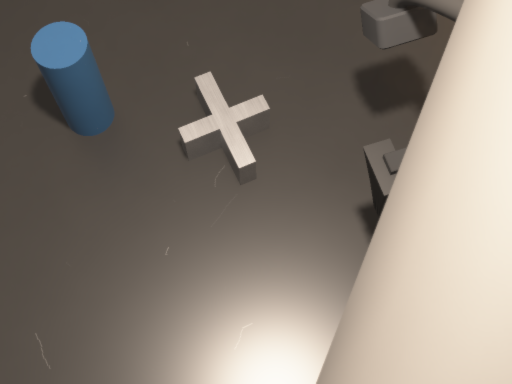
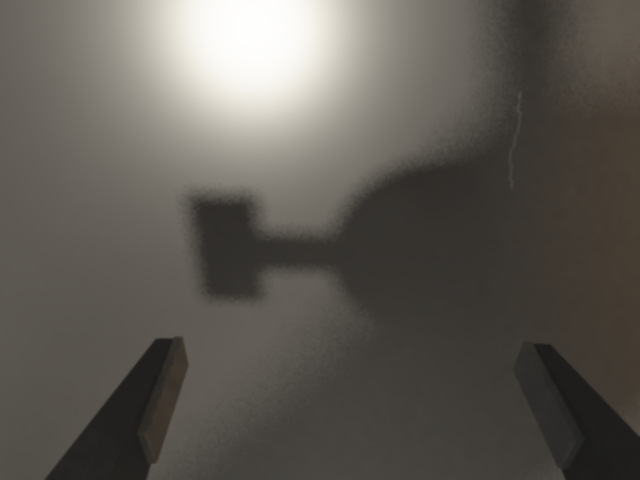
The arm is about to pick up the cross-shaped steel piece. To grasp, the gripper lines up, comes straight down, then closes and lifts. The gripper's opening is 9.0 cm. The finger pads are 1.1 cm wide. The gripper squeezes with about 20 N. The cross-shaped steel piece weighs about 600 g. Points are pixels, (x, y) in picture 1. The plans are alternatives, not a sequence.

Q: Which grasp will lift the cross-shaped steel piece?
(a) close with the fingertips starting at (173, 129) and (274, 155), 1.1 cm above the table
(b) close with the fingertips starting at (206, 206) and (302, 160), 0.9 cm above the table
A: (a)

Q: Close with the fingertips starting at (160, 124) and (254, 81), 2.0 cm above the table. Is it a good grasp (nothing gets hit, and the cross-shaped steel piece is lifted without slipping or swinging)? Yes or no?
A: Yes

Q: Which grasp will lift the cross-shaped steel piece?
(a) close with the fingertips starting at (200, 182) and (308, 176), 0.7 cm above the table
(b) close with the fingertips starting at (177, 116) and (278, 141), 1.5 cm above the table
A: (b)

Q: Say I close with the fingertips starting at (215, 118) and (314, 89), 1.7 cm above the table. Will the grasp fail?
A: Yes.

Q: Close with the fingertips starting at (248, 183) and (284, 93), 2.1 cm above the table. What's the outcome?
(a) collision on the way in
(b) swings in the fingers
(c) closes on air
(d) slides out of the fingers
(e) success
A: d

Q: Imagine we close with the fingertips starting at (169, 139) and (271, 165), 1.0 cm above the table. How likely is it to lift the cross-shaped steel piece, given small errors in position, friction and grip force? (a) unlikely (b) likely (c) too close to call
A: b
